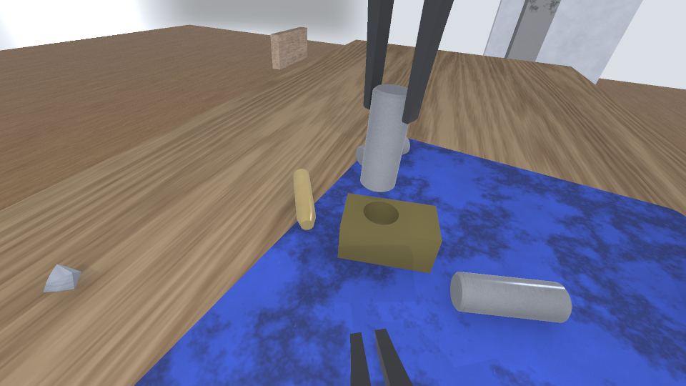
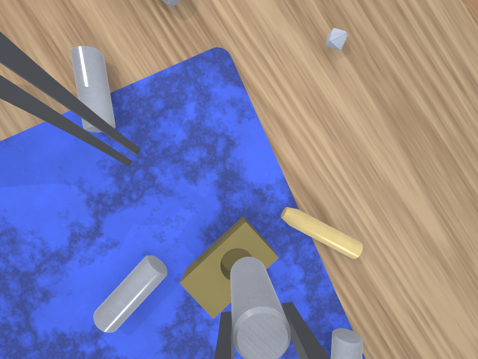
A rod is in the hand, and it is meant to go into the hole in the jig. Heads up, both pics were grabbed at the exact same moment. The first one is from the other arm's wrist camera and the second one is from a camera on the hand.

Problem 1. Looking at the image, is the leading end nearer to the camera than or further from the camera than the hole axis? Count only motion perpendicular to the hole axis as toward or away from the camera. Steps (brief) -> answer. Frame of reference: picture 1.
Picture 1: leading end at (377, 183), hole at (381, 212)
Picture 2: leading end at (248, 273), hole at (237, 265)
Let g be the gap along the axis, d the offset away from picture 1's camera, and s the offset to the right in picture 1
s ≈ -7.2 mm
In picture 1 it looks 22.5 mm out along the axis: 0.77 g + 0.64 d + 0.01 s = 22.5
In picture 2 it looks 7.7 mm across the axis (right is positive): 0.55 d - 0.83 s = 7.7
Solving: g = 26.7 mm, d = 3.1 mm
Answer: Further

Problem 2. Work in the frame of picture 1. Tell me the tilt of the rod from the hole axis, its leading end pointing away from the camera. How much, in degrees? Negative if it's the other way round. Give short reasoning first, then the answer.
If it were straight, the rod would be seen about 56° from end-on
It's seen about 57° from end-on
Its back end leans 57 - 56 = 1° further from the camera, so its leading end points nearer to the camera
Answer: -1

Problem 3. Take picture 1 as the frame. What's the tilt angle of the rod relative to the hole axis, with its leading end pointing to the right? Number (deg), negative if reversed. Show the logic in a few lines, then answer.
Leading end at (377, 183)
50 mm back along its center line: (387, 126)
If it were straight, that would be at (386, 126)
The difference has a component of 1.0 px to the right
At about 1.41 px/mm, that's 1.0 / 1.41 = 0.7 mm
Its back end leans asin(0.7 / 50) = 1° that way, so its leading end points to the left
Answer: -1

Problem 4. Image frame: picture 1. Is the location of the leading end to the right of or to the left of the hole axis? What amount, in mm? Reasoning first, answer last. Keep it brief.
Leading end at (377, 183), hole at (381, 212)
Gap along the axis ≈ 26.8 mm
Pushed straight in, it lands at (373, 208)
Its miss has a component of 8.5 px to the left
Scale that way ≈ 1.17 px/mm
Offset = 8.5 / 1.17 = 7.3 mm
Answer: 7.3 mm left

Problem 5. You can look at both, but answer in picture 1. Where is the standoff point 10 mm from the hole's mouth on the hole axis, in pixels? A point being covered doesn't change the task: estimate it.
(382, 203)

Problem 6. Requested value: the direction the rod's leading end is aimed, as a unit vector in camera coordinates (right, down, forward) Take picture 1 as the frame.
[-0.08, 0.83, 0.56]

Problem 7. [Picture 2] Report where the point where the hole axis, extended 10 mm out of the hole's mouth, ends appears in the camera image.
(237, 269)

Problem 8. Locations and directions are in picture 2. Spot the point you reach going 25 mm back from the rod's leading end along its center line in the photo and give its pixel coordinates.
(251, 288)

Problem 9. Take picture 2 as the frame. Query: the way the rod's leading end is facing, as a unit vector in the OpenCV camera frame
[-0.03, -0.04, 1.00]

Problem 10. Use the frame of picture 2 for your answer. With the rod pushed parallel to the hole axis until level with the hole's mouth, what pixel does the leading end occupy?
(245, 262)

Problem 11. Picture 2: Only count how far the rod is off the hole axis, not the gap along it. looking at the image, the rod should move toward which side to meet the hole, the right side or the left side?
the left side

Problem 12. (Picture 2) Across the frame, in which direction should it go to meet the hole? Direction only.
left
